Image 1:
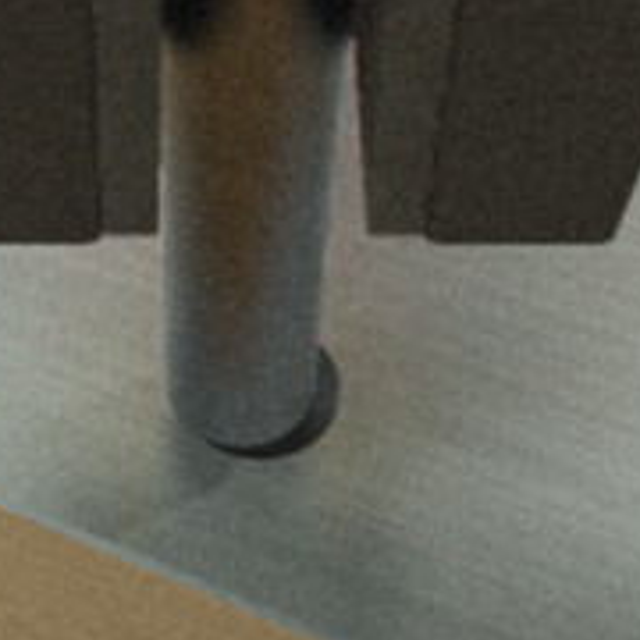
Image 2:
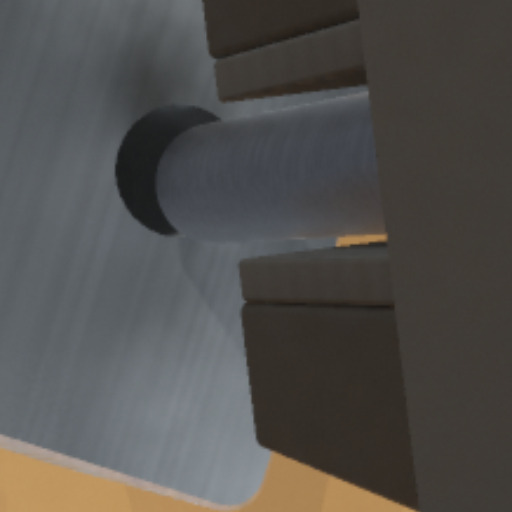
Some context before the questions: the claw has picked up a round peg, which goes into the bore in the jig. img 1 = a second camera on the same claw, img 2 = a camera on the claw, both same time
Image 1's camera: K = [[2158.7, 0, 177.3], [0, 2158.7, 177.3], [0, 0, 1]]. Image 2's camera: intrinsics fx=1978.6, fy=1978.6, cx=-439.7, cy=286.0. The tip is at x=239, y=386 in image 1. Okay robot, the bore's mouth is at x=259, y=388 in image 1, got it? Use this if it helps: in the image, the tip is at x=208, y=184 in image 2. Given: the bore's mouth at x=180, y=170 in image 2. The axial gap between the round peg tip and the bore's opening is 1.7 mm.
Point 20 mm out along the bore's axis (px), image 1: x=272, y=142
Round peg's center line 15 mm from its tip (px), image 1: x=247, y=218
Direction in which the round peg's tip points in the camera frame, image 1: [0.00, 0.57, 0.82]
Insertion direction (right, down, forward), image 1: [0.00, 0.61, 0.79]
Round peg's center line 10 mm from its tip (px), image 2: x=286, y=174
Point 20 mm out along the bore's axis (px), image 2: x=327, y=149
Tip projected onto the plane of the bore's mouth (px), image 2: x=197, y=185
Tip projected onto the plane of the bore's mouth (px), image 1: x=238, y=404
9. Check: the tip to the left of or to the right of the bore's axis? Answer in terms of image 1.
Left
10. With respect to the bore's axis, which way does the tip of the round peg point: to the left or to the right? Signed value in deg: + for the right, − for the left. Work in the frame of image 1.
0
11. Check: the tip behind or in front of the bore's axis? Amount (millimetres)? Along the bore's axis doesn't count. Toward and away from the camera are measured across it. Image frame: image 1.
1.1 mm in front
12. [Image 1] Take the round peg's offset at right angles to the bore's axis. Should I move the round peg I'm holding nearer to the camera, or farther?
I should move it farther.
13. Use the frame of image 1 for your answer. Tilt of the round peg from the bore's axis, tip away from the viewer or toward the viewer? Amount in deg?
3° away
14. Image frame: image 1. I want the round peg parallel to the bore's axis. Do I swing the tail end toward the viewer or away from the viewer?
Away
